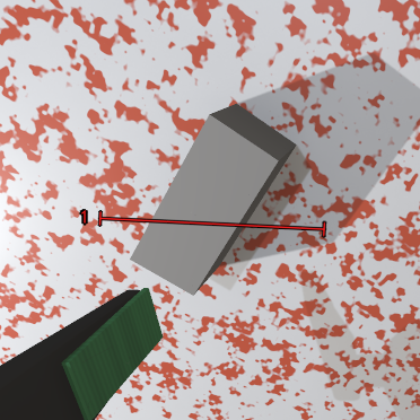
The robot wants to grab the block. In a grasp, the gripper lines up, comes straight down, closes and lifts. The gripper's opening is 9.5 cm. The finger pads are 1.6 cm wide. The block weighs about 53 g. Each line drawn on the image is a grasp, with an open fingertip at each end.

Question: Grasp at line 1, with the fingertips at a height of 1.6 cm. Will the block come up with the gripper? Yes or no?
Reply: Yes
